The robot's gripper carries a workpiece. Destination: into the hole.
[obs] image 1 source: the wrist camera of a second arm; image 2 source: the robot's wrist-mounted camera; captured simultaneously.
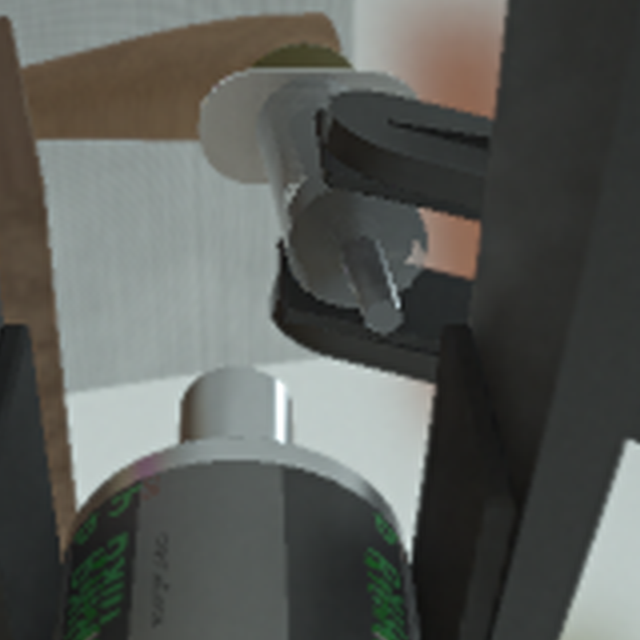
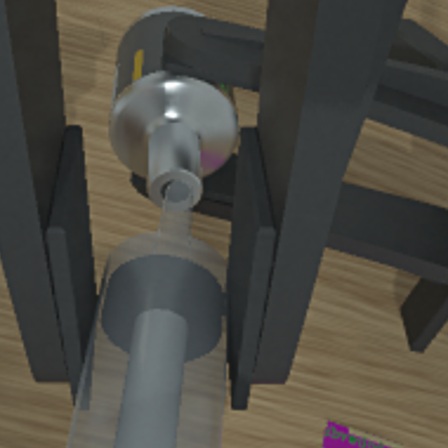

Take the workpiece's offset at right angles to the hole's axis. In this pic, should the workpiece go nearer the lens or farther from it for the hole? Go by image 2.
Farther

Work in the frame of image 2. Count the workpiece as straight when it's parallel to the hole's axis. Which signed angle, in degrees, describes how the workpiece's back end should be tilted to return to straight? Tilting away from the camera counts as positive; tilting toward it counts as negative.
-2°

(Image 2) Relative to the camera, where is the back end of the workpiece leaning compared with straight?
Away from the camera

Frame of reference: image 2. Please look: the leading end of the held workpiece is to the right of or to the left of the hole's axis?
Right

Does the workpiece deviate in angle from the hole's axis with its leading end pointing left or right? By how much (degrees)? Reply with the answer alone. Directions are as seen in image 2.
6 degrees right

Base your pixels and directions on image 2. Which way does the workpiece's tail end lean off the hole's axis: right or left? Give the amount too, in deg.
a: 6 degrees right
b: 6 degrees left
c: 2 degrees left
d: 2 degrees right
b
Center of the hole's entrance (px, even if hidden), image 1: (235, 408)
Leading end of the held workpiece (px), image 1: (383, 317)
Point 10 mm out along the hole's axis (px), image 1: (235, 355)
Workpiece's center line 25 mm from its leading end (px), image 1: (354, 236)
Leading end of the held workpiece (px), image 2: (180, 190)
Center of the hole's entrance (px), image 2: (175, 191)
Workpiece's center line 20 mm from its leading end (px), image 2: (168, 271)
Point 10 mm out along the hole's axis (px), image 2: (175, 220)
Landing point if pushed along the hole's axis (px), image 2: (178, 119)
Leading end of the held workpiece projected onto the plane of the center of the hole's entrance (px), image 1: (403, 437)
